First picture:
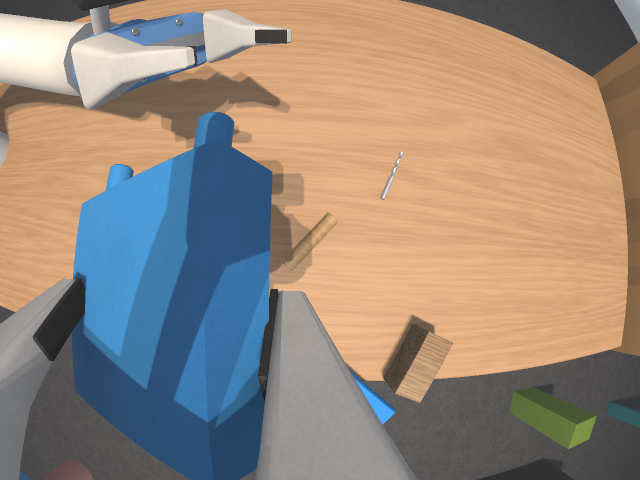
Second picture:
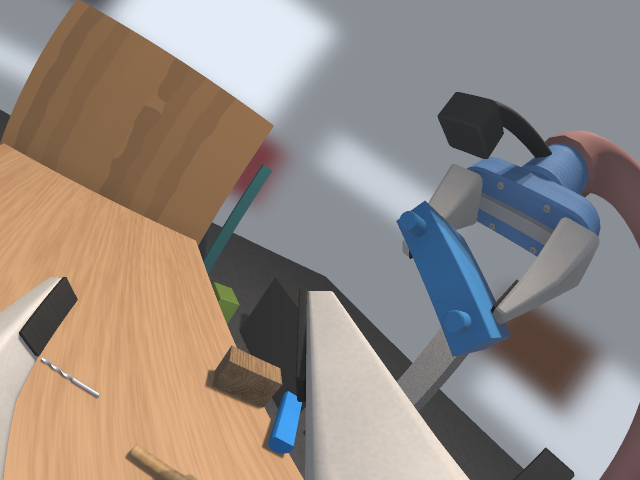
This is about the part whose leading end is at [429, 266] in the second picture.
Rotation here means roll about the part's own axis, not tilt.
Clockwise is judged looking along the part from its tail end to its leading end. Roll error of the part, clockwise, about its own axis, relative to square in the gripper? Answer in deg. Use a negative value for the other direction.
-27.7
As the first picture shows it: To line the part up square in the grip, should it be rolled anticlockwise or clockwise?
Clockwise
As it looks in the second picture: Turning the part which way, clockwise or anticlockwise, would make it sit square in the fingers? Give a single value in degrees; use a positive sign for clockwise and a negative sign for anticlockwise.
-27.7
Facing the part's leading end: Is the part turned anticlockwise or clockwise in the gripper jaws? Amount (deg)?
Clockwise, 27.7°
